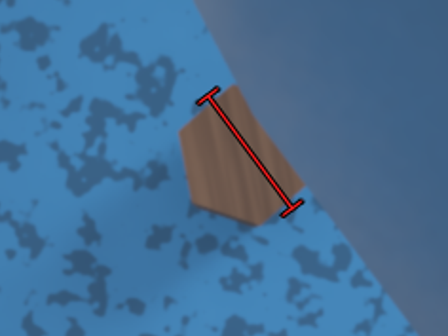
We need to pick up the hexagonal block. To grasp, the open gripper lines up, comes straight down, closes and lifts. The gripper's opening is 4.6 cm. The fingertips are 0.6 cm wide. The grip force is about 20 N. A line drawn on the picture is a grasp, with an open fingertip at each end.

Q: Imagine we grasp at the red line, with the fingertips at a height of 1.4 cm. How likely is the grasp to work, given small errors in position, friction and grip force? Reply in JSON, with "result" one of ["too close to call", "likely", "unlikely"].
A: {"result": "likely"}
